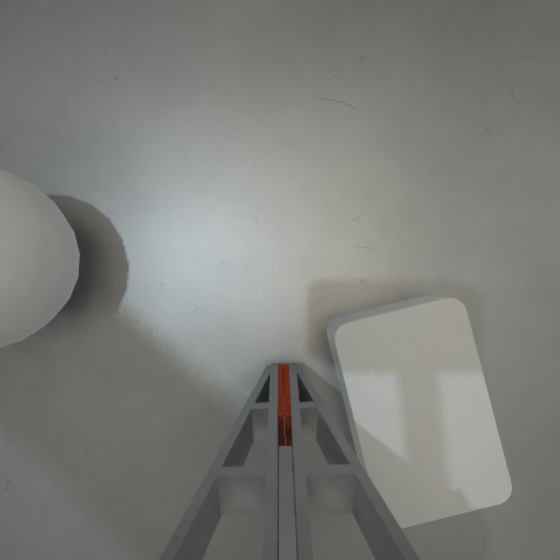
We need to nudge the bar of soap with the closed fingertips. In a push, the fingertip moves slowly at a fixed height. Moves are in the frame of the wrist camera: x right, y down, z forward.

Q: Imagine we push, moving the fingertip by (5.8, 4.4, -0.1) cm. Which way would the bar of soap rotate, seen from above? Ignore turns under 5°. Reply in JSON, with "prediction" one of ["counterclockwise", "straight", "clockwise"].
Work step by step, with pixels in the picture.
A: The push goes from (283, 378) to (411, 476).
In the picture, it goes mostly right.
The center of mass is at (411, 402). Projected to the push's height, it's at (404, 396).
The push's line passes below the center of mass.
Pushing right, below the center of mass, turns it counterclockwise.
Answer: {"prediction": "counterclockwise"}
